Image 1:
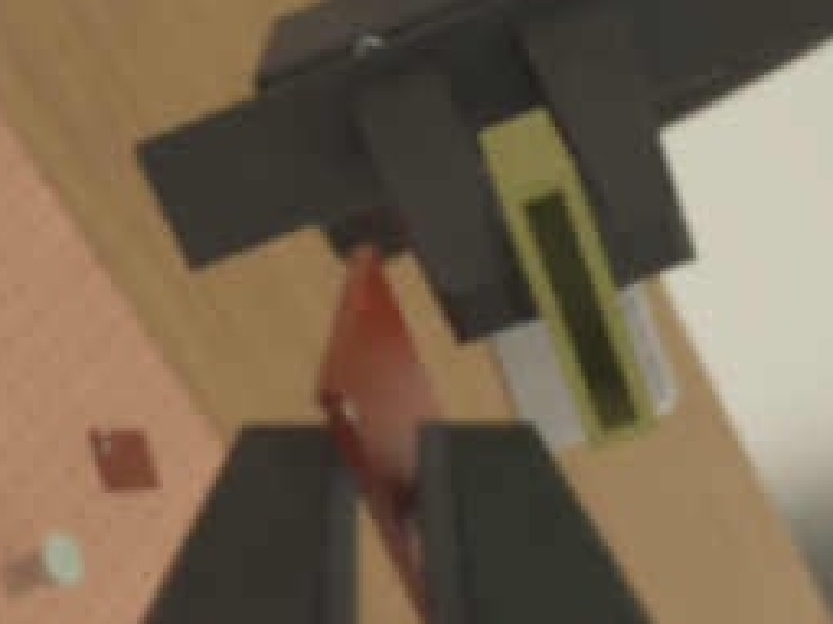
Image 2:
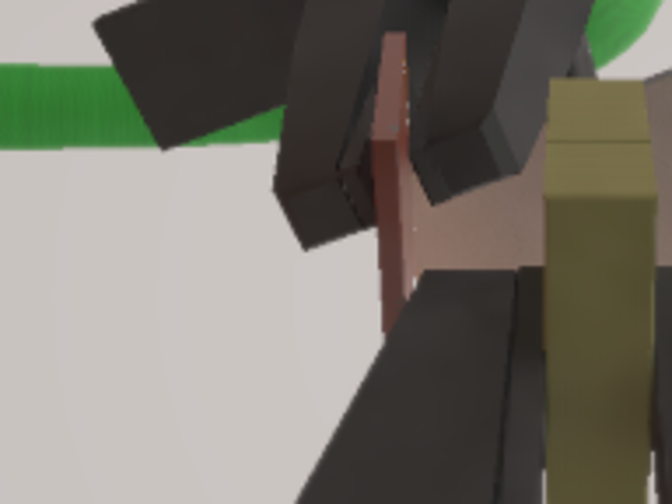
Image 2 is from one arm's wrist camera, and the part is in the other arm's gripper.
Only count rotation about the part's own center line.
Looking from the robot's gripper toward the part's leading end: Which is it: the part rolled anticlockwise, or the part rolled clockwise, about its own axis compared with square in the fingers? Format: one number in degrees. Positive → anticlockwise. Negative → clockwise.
22
